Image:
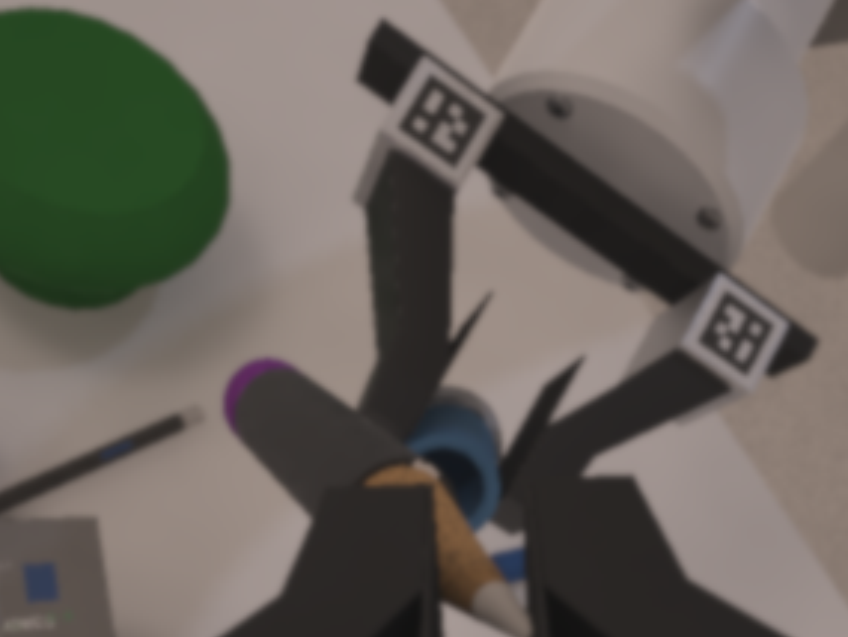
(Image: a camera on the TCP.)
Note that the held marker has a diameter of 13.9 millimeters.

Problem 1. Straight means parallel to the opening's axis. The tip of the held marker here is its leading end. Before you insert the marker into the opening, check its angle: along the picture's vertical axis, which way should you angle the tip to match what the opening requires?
Down
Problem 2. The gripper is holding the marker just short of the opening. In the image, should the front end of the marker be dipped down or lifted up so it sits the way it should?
down
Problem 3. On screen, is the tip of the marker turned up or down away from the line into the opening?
up
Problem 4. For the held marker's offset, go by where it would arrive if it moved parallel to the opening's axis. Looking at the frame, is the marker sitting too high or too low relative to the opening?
Too high
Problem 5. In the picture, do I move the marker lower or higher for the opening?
Move it lower in the picture.
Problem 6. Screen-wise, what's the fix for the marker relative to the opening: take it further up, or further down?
Take it further down on the screen.
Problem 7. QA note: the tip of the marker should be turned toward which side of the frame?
Right
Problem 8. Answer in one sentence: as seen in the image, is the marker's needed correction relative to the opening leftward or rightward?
Its needed correction is rightward.
